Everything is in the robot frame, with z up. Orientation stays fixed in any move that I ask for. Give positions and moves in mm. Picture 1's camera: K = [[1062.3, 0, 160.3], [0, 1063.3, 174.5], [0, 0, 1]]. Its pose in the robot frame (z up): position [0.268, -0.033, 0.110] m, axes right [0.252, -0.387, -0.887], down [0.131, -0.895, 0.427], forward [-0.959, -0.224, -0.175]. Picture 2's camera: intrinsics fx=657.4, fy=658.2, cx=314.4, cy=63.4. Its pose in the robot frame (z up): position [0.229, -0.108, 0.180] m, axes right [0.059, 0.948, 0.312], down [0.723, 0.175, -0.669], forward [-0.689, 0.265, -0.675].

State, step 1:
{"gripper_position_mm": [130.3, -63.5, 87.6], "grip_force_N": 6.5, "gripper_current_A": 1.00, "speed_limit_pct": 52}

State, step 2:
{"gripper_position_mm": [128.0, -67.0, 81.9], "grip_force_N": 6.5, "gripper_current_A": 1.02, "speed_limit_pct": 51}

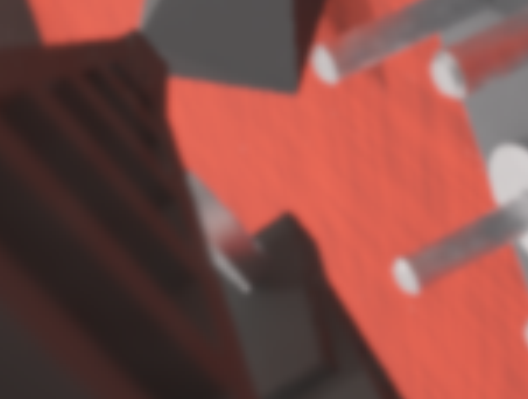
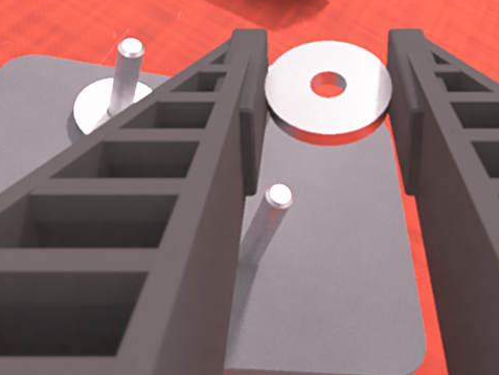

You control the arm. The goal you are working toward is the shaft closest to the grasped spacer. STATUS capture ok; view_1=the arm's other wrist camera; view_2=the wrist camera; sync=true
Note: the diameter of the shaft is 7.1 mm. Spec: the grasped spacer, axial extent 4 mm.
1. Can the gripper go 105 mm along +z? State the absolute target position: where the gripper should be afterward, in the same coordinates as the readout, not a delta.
[128.0, -67.0, 186.9]
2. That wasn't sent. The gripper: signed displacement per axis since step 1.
[-2.3, -3.5, -5.7]
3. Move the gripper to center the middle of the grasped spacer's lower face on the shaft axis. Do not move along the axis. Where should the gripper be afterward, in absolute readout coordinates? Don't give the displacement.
[128.9, -67.0, 81.9]
